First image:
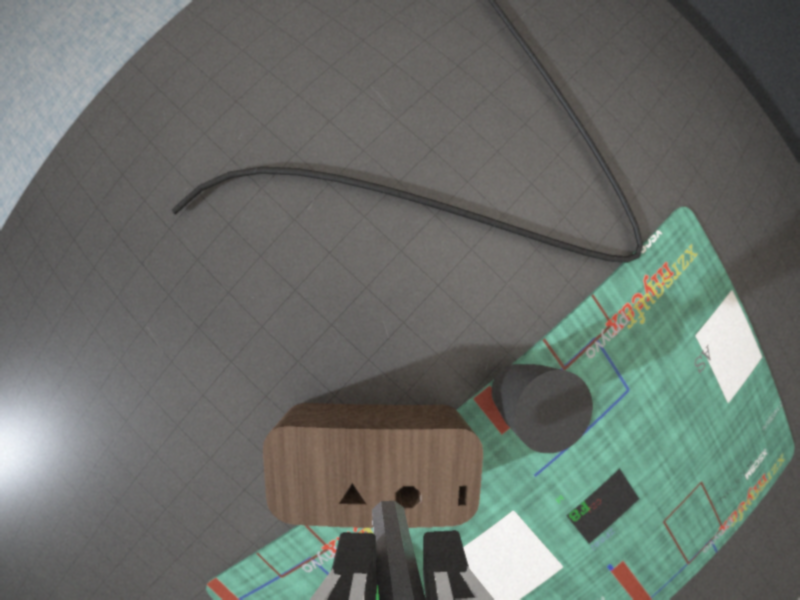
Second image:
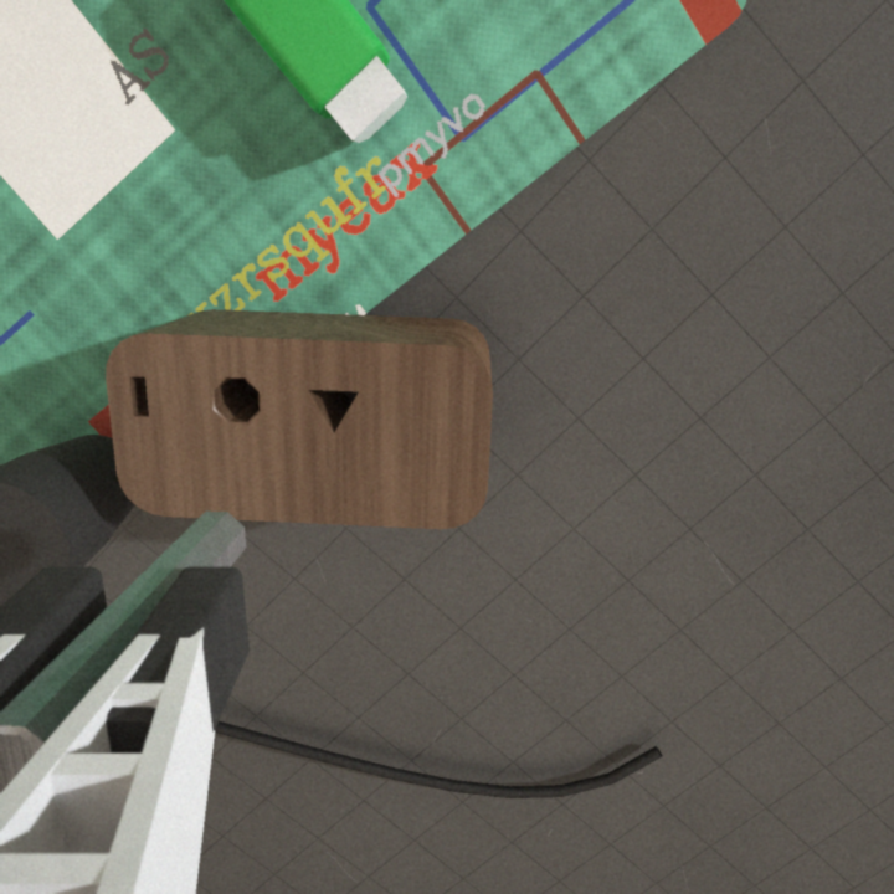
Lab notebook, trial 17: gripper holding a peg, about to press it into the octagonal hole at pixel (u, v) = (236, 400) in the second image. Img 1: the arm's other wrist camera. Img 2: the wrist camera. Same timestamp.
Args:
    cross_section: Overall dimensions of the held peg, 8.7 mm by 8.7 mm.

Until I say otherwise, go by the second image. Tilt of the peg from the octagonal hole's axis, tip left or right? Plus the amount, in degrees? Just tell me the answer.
2° right
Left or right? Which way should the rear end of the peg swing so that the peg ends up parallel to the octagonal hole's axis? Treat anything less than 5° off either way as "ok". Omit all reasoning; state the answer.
ok
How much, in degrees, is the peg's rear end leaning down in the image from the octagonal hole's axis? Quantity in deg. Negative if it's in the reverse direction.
0
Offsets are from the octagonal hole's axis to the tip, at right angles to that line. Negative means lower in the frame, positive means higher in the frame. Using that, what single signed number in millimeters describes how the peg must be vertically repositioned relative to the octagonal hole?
+13.1 mm
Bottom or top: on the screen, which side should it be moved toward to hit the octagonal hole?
top
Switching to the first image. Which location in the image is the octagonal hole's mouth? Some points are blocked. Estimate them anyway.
(408, 497)
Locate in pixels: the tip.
(388, 513)
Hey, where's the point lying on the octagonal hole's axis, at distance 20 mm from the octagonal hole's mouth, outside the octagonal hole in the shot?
(412, 523)
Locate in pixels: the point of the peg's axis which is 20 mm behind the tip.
(393, 552)
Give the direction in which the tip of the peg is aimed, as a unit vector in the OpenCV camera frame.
[-0.09, 0.01, 1.00]
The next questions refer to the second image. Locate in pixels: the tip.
(220, 534)
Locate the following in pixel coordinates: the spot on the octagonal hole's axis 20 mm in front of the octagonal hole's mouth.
(201, 428)
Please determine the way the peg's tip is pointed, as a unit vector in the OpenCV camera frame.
[0.08, -0.30, 0.95]
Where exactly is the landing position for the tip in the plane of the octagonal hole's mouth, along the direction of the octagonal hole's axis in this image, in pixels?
(278, 461)
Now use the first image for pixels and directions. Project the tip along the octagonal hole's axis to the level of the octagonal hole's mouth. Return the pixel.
(385, 466)
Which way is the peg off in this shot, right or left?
It's off to the left.
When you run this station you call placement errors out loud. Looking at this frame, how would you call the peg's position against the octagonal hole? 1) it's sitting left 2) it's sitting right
1
